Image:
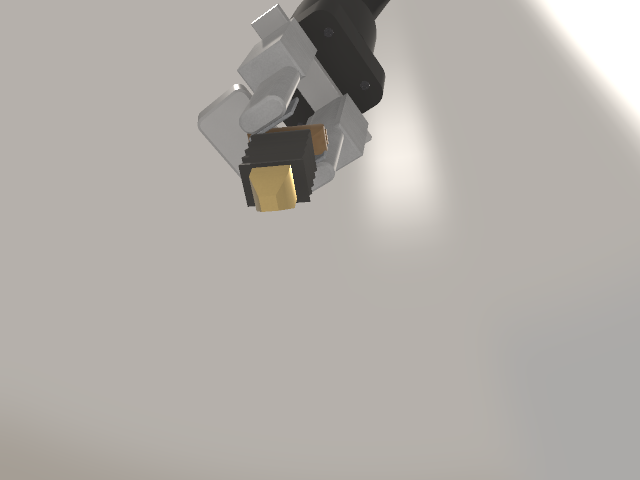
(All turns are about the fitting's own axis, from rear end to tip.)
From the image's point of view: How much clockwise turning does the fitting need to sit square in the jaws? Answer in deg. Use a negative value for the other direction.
-28
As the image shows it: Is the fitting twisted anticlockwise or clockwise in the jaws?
Clockwise
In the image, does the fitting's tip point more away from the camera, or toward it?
Toward
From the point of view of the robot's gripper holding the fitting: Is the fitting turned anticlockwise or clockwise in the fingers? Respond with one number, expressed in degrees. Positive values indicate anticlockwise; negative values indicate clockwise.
28
